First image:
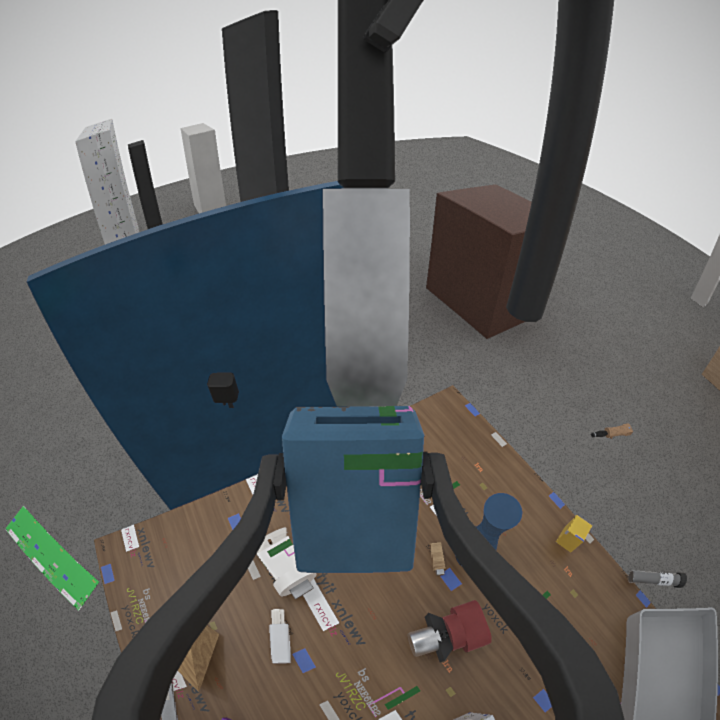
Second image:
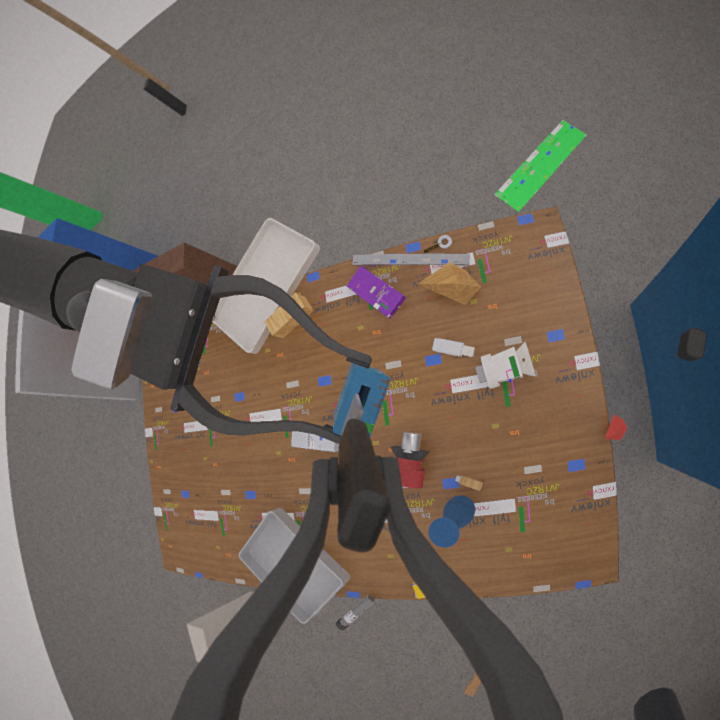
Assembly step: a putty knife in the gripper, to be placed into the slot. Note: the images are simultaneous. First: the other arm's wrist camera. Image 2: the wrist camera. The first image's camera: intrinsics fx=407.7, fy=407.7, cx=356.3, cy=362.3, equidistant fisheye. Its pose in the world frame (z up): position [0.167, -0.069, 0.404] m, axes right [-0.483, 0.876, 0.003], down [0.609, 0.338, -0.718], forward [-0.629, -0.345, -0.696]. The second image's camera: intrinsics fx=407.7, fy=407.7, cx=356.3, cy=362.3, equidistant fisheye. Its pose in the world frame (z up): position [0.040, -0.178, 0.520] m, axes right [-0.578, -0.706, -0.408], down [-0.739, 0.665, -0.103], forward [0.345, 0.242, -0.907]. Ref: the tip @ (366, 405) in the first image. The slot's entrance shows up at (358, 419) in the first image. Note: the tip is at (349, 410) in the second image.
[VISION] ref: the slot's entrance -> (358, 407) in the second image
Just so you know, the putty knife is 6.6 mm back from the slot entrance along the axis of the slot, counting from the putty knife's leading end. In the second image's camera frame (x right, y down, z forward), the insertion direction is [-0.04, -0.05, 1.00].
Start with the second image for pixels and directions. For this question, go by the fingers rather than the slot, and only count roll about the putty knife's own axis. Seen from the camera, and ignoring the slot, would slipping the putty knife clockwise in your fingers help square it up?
No
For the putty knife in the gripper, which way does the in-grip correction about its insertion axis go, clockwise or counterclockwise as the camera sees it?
counterclockwise
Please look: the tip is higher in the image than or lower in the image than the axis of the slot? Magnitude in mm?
lower, 0.5 mm
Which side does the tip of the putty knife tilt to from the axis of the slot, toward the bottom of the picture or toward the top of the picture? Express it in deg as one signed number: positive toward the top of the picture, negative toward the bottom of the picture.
0
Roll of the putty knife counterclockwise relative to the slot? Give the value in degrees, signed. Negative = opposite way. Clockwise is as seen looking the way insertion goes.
0
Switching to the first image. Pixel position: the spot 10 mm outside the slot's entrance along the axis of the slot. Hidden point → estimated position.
(358, 388)
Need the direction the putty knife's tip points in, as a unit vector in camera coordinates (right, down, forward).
[0.01, 0.96, 0.28]
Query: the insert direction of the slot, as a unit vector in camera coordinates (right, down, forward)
[0.01, 0.96, 0.28]
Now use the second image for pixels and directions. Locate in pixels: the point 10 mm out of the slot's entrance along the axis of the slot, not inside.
(359, 410)
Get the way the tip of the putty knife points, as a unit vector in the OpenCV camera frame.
[-0.04, -0.05, 1.00]
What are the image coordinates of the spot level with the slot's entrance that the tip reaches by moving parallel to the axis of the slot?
(349, 408)
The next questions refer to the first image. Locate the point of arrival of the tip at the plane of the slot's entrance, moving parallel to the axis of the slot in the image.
(366, 426)
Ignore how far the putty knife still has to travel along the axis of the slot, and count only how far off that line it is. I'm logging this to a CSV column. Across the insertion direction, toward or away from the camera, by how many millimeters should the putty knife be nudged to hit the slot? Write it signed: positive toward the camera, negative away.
-4.9
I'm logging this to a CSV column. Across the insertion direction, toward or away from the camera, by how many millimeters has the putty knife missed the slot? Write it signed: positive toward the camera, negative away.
4.9
